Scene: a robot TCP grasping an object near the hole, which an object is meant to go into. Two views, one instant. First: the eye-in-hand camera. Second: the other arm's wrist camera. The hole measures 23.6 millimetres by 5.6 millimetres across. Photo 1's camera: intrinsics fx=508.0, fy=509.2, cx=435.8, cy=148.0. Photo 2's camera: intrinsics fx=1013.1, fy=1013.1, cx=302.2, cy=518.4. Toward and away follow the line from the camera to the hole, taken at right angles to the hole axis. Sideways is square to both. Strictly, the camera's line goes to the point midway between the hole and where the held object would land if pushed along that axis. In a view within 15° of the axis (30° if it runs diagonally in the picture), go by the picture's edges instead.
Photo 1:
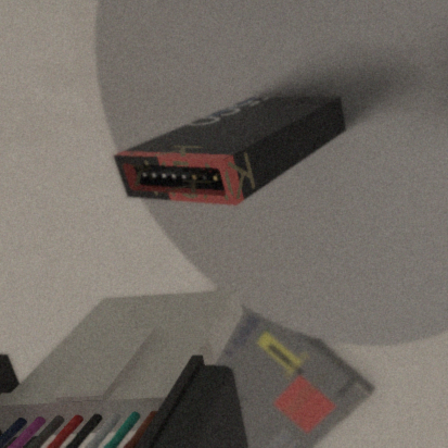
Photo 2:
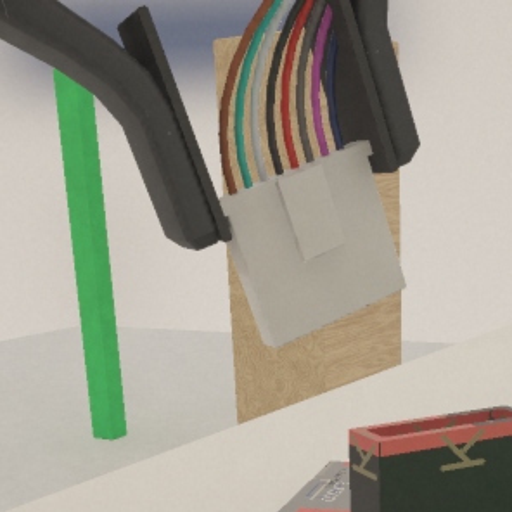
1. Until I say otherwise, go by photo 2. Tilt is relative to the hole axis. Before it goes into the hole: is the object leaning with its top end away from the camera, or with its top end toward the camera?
toward
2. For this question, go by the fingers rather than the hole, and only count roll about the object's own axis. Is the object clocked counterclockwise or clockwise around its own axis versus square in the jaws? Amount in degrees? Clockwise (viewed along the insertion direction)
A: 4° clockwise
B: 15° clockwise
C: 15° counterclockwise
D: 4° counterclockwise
D
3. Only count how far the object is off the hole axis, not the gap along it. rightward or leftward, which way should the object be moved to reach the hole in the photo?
rightward
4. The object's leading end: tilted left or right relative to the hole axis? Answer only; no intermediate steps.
Right
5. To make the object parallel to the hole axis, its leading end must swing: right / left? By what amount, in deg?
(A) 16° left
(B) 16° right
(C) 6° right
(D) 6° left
A
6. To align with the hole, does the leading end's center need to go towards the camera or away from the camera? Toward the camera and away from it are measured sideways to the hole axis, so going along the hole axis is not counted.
Towards
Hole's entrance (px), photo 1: (172, 179)
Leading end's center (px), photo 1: (173, 304)
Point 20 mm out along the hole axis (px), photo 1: (70, 233)
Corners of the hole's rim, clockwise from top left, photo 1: (122, 163), (219, 168), (226, 196), (130, 189)
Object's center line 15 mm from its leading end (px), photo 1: (120, 375)
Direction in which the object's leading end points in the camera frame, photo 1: [0.02, -0.37, 0.93]
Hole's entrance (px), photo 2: (445, 422)
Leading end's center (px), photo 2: (336, 316)
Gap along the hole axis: 14 mm
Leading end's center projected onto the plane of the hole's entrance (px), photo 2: (339, 410)
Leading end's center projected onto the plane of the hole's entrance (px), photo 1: (231, 258)
